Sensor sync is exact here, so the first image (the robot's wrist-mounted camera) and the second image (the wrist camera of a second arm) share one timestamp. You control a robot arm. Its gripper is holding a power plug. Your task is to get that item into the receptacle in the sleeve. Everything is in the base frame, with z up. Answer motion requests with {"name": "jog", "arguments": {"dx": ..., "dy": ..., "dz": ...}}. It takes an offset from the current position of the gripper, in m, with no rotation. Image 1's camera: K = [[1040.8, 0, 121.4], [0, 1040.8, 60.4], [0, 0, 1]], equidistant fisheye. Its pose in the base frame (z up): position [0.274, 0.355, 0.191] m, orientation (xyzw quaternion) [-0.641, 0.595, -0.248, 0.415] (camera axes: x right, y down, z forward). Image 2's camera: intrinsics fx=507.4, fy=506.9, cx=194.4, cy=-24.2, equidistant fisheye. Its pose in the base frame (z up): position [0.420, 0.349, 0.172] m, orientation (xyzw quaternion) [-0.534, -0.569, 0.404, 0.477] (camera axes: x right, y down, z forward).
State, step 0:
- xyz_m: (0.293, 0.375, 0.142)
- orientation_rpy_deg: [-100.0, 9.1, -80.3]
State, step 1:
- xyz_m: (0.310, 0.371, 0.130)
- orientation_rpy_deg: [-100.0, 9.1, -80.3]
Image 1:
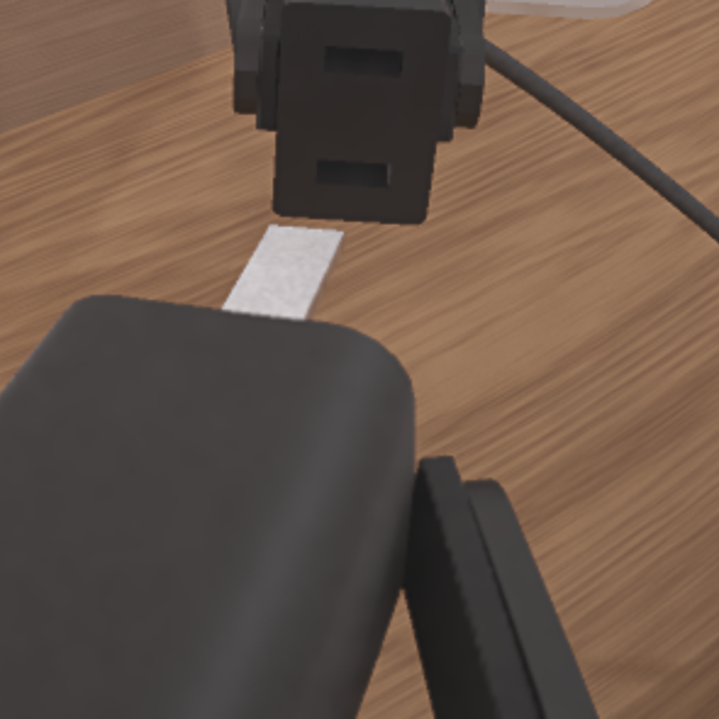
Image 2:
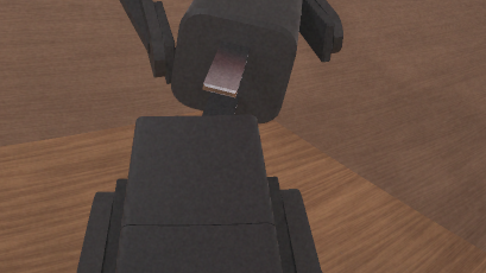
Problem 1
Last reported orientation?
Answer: [-100.0, 9.1, -80.3]
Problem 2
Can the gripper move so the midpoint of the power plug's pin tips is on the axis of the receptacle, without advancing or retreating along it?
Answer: {"name": "jog", "arguments": {"dx": 0.001, "dy": -0.004, "dz": 0.005}}
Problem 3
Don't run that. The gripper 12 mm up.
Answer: {"name": "jog", "arguments": {"dx": 0.000, "dy": 0.000, "dz": 0.012}}
